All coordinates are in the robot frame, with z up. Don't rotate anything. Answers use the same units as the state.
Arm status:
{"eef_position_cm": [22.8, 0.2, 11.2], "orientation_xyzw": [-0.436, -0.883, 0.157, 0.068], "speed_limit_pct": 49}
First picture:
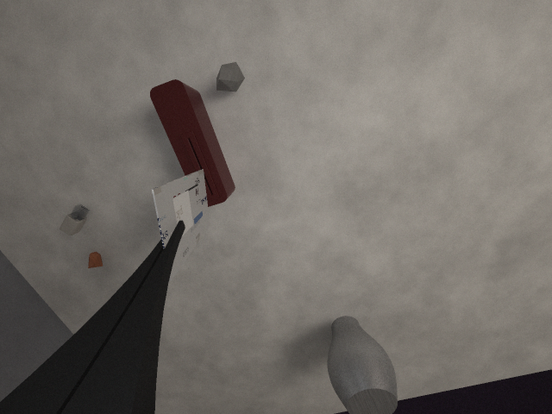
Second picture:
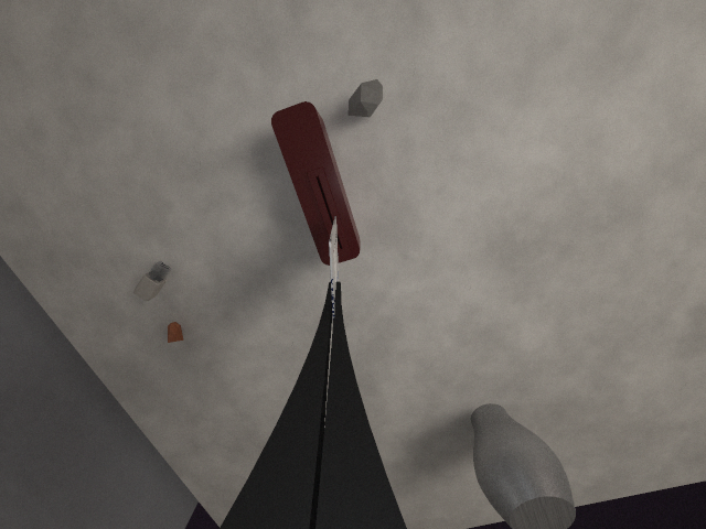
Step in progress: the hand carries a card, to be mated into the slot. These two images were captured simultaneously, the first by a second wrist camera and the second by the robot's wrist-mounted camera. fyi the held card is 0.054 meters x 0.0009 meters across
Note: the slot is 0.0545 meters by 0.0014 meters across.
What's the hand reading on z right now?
11.2 cm

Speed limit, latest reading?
49%
